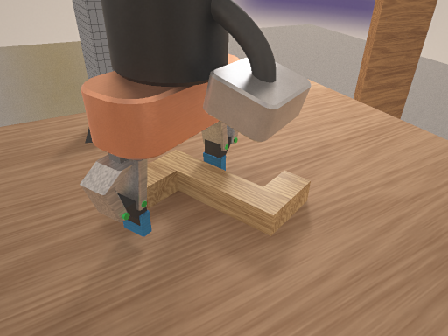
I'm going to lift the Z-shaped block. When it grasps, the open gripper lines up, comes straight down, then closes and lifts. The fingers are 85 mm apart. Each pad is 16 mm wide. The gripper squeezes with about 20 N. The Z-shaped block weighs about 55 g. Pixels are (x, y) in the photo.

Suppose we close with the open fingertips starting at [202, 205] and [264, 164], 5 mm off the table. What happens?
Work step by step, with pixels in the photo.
Way in: clear.
The fingers overlap it by 15 mm from their tips.
Width at the pads: 24 mm
Once gripped, the pads press on it head-on.
Weight: about 55 g
Center of mass: [219, 188], 0 mm horizontally from the middle of where it's gripped
The pads can hold that.
Answer: It's held firmly, and lifts cleanly.
